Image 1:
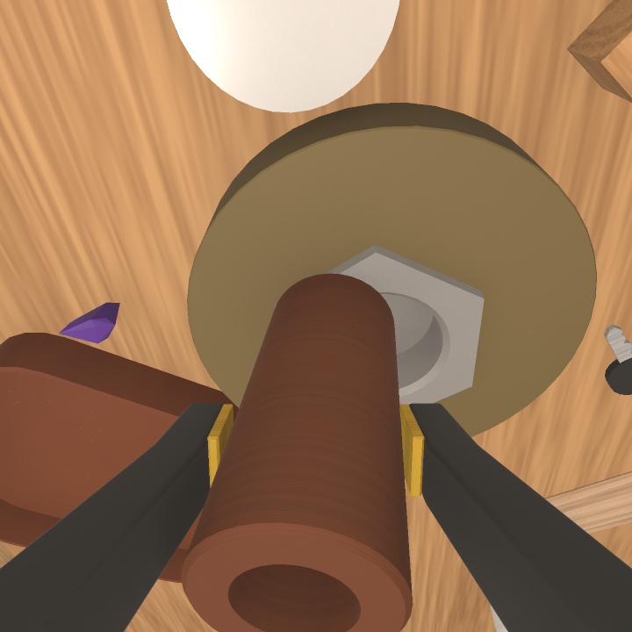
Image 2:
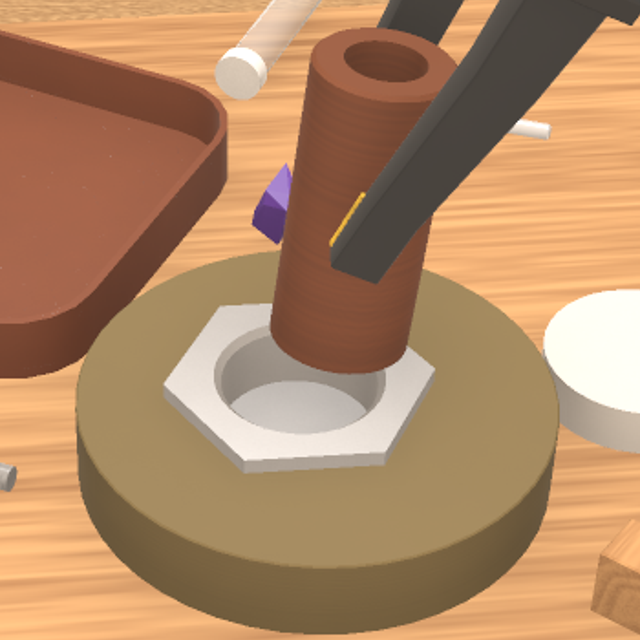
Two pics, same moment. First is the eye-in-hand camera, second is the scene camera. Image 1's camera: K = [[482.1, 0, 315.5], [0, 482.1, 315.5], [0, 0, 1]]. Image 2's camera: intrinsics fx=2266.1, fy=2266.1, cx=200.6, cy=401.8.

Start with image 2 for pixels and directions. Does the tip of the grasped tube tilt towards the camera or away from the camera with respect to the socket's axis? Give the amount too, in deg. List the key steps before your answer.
Tip at [338, 333]
50 mm back along its center line: [365, 177]
If it were straight, that would be at [347, 184]
The difference has a component of 9.6 px away from the camera
At about 2.23 px/mm, that's 9.6 / 2.23 = 4.3 mm
Its back end leans asin(4.3 / 50) = 5° that way, so its tip points towards the camera
Answer: towards, 5°
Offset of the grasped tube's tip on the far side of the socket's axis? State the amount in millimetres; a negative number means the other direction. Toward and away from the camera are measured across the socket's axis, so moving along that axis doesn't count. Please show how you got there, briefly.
Image 2: tip at [338, 333], socket at [299, 376]
Image 1: tip at [332, 328], socket at [378, 351]
Let g be the gap along the axis, d the offset away from image 2's camera, and s the offset to the right in image 2
s ≈ 10.0 mm
In image 2 it looks 12.3 mm out along the axis: 0.76 g + 0.65 d - 0.01 s = 12.3
In image 1 it looks -13.2 mm across the axis (right is positive): -0.97 d + 0.23 s = -13.2
Solving: g = 2.6 mm, d = 16.0 mm
Answer: 16.0
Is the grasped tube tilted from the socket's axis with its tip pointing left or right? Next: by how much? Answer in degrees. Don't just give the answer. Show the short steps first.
Tip at [338, 333]
50 mm back along its center line: [365, 177]
If it were straight, that would be at [347, 184]
The difference has a component of 18.7 px right
At about 3.84 px/mm, that's 18.7 / 3.84 = 4.9 mm
Its back end leans asin(4.9 / 50) = 6° that way, so its tip points left
Answer: left, 6°
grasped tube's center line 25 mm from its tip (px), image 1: [325, 378]
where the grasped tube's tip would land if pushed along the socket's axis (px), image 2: [338, 340]
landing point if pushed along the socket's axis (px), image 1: [332, 323]
